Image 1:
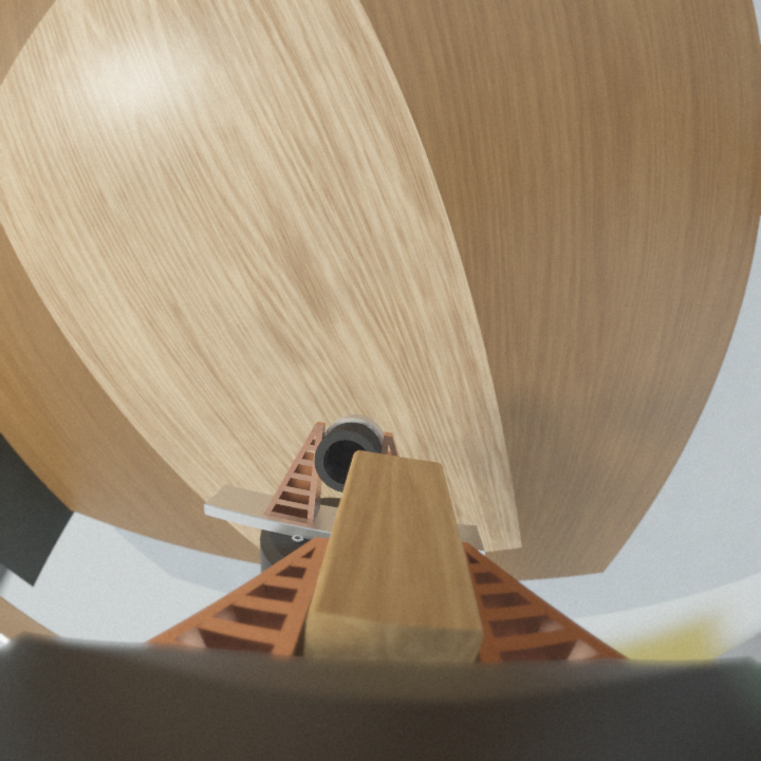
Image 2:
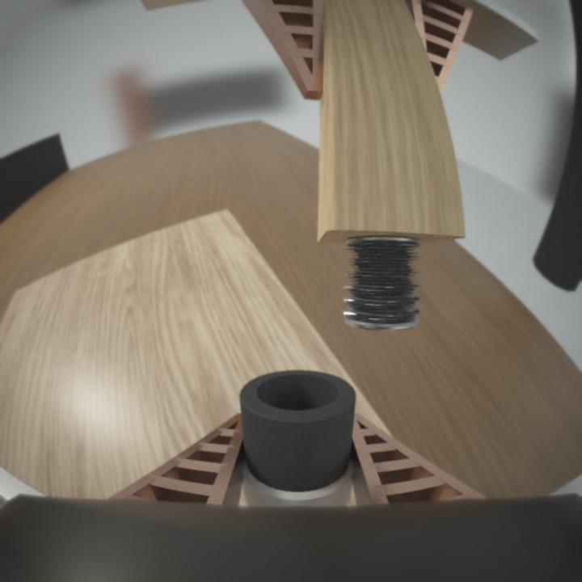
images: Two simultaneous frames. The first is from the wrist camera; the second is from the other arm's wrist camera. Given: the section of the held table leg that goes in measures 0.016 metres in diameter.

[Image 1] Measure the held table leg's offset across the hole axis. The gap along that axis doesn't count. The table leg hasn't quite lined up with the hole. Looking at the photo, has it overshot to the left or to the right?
It has overshot to the right.
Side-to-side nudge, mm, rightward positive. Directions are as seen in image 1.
-17 mm
